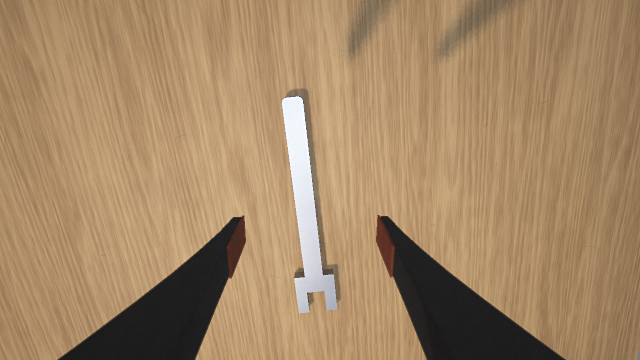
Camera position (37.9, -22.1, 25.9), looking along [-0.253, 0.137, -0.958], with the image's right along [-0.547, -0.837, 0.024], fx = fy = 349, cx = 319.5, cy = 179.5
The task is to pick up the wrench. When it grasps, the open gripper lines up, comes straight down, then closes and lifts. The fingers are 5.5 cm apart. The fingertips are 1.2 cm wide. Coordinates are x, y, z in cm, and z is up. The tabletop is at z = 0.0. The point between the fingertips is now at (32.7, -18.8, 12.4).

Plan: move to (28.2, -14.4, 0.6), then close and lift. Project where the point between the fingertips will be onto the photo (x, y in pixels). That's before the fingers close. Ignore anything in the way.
(296, 237)

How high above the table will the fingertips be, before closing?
0.6 cm

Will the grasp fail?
No

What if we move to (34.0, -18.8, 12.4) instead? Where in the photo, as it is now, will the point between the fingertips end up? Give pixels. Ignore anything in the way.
(294, 204)

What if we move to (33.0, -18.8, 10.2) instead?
(307, 204)

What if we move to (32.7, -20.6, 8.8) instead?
(341, 180)

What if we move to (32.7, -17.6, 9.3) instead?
(293, 213)

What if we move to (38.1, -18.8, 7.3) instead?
(254, 108)

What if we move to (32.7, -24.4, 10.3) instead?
(415, 145)

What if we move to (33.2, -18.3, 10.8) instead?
(297, 211)

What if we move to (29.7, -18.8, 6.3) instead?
(339, 224)
